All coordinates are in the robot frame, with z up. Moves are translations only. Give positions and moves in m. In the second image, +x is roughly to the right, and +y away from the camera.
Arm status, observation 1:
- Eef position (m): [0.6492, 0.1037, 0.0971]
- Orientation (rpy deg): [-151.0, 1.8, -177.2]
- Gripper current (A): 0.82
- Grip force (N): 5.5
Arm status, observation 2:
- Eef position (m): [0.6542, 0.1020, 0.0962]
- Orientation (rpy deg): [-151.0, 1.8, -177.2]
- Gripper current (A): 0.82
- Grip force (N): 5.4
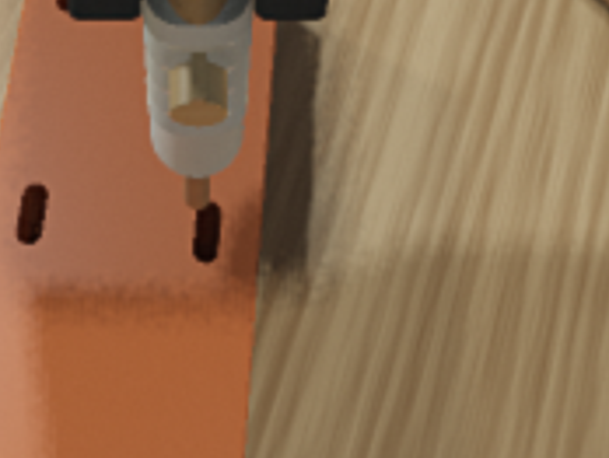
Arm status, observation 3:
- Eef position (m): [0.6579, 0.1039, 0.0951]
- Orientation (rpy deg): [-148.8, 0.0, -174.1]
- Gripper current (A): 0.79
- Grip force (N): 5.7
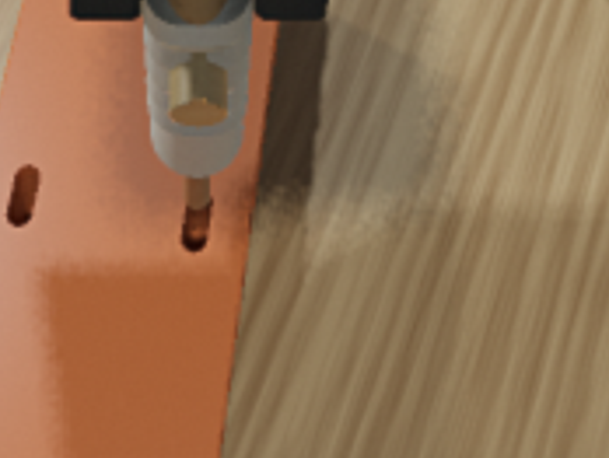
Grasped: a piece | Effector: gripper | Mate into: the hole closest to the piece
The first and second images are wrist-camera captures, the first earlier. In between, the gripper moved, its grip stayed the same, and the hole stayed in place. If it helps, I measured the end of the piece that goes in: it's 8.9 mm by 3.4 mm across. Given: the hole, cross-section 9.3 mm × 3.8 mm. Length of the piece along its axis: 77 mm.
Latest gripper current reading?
0.79 A
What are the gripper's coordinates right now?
[0.6579, 0.1039, 0.0951]
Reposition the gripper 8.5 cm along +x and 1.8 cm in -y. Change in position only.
[0.0850, -0.0180, 0.0000]
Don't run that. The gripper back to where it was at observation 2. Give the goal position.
[0.6542, 0.1020, 0.0962]
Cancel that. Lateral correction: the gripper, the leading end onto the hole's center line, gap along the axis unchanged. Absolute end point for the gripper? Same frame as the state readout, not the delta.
[0.6579, 0.1039, 0.0951]
